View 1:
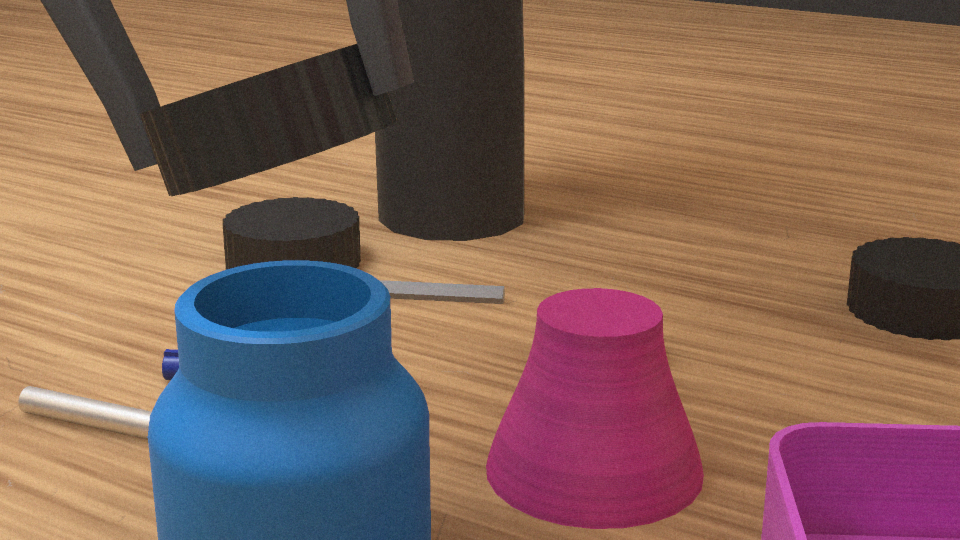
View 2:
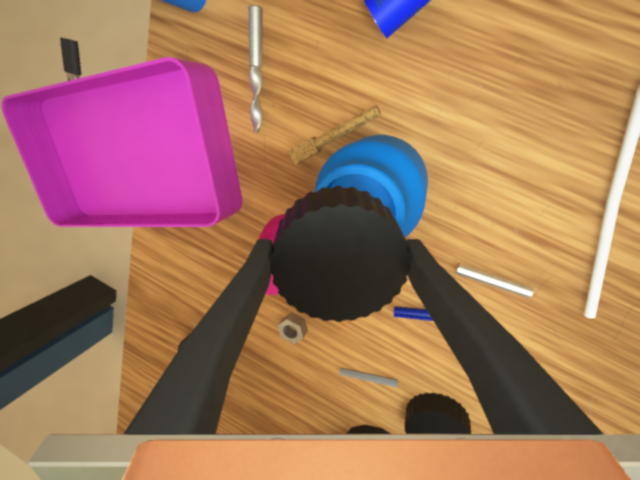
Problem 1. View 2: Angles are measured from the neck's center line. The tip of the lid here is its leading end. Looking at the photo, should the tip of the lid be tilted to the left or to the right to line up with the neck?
To the right.

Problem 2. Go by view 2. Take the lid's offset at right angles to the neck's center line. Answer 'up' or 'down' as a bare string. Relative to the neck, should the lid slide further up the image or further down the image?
up

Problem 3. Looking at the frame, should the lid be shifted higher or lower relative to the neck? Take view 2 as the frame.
Higher

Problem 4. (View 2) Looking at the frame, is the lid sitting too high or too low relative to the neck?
Too low

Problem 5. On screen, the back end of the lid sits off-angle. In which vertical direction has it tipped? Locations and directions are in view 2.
Down
